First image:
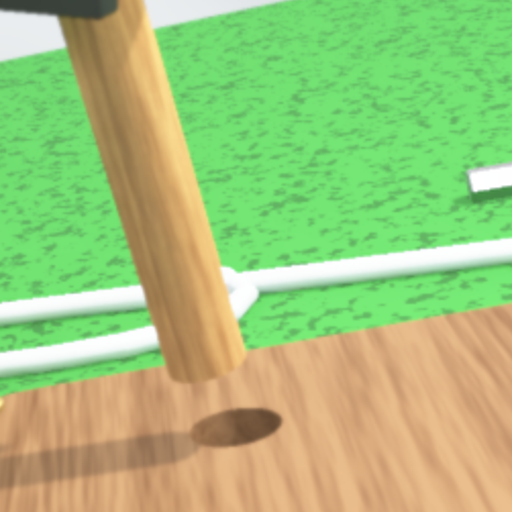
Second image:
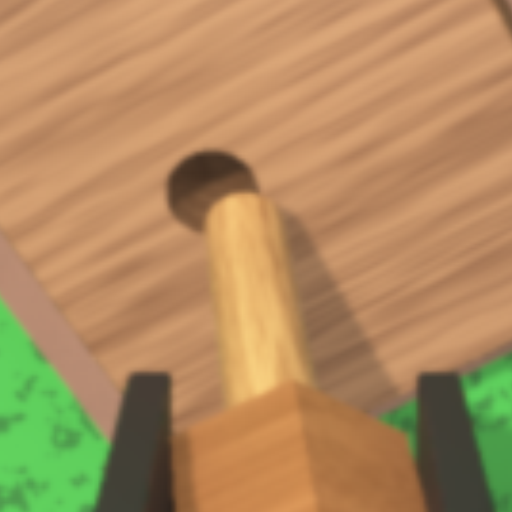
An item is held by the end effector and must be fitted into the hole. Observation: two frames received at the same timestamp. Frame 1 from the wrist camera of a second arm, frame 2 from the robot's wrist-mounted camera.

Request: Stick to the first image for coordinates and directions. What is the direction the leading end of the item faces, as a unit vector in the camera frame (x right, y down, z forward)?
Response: [0.30, 0.86, 0.41]

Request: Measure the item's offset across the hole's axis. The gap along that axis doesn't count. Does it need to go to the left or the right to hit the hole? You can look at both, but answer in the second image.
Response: left

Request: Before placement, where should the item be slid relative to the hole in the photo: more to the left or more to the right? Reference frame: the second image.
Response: It should be slid more to the left.

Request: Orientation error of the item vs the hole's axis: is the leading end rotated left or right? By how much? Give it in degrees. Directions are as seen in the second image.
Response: 6° left

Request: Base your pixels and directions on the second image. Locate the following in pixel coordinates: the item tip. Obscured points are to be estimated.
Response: [244, 228]

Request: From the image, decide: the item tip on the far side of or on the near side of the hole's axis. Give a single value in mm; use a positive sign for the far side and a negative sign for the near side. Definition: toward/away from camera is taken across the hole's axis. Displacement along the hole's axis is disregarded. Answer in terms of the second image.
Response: 0

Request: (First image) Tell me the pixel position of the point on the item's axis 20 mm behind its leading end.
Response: [159, 204]

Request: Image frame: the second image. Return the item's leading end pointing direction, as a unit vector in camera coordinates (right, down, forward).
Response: [-0.10, -0.49, 0.86]

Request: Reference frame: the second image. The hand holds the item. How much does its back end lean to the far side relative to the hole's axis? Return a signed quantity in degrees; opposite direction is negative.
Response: 3

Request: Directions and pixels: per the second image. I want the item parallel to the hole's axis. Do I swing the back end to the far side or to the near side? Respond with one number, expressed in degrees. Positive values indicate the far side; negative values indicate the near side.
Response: -3

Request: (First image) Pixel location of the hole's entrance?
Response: [235, 427]

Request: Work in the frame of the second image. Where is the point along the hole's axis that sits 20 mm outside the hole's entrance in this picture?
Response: [204, 268]

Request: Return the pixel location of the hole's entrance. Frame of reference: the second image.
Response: [212, 193]

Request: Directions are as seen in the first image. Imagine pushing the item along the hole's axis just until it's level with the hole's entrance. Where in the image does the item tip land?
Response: [220, 441]

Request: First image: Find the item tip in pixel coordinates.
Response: [207, 363]

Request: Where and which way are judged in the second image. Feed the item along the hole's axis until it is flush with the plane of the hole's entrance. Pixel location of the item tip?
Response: [246, 192]

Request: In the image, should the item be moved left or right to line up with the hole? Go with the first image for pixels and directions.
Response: Right

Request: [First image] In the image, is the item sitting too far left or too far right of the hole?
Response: Left

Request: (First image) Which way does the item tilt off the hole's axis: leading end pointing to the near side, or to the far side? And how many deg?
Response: 3° to the far side

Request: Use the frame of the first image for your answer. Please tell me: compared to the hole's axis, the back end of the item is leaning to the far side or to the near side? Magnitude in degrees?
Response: 3° to the near side
